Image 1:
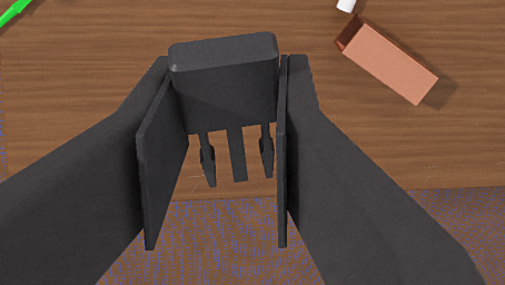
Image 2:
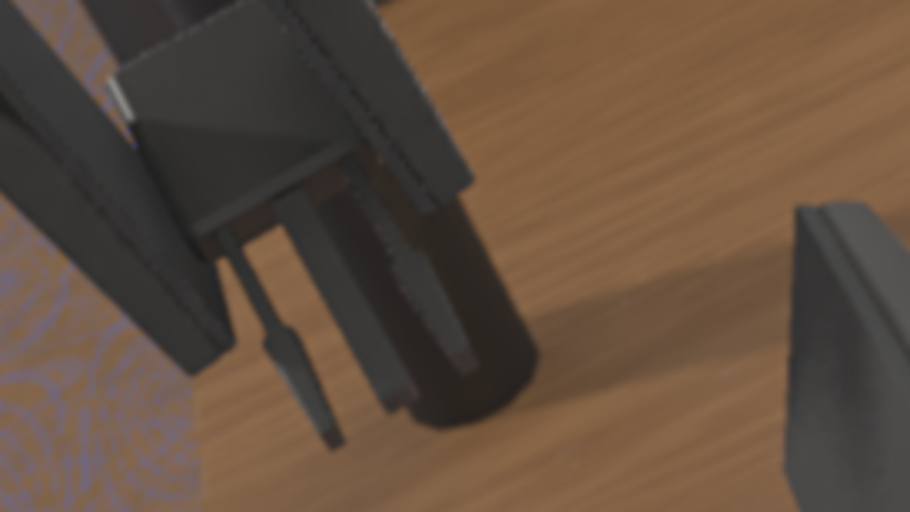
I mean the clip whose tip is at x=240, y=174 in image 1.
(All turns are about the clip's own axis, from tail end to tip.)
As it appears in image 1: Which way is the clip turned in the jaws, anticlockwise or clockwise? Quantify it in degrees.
Anticlockwise, 9°
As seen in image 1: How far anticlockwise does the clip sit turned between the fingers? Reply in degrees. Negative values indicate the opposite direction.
9
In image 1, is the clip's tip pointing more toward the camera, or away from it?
Away
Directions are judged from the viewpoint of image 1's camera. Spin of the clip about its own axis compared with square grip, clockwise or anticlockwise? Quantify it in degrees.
Anticlockwise, 9°
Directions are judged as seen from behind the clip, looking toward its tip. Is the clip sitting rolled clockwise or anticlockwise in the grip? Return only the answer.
Anticlockwise
